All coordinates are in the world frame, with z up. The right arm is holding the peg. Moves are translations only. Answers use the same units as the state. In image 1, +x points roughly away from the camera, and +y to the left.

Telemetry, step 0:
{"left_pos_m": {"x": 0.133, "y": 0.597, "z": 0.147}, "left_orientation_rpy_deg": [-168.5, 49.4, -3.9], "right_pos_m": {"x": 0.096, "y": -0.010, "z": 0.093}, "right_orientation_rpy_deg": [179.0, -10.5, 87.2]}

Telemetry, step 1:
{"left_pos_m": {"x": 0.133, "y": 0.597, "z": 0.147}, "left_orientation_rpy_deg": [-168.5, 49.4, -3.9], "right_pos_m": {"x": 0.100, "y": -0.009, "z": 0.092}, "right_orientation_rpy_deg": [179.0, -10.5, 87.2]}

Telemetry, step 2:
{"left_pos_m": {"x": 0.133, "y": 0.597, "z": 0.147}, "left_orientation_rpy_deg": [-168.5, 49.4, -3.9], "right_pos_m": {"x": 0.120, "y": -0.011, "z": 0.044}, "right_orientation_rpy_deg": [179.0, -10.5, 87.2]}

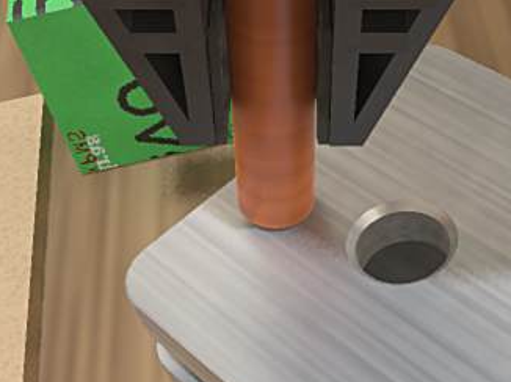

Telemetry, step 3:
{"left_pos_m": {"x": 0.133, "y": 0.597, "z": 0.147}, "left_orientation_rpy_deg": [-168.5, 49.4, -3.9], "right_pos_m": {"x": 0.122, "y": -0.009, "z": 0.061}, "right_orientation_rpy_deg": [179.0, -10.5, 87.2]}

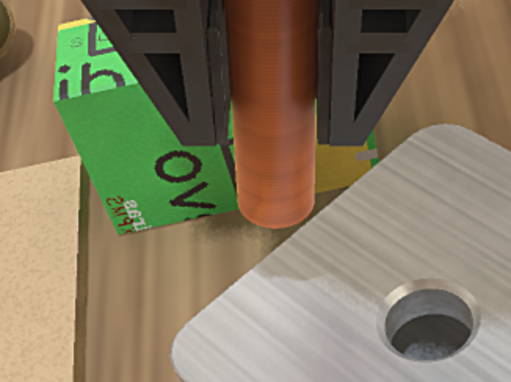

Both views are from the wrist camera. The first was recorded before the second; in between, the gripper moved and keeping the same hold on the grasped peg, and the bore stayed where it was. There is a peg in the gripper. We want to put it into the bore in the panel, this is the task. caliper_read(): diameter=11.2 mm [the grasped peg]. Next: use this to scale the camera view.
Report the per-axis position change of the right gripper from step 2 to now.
{"x": 0.002, "y": 0.002, "z": 0.017}
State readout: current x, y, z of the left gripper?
{"x": 0.133, "y": 0.597, "z": 0.147}
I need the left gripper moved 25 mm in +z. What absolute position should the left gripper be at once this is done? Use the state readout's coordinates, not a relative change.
{"x": 0.133, "y": 0.597, "z": 0.172}
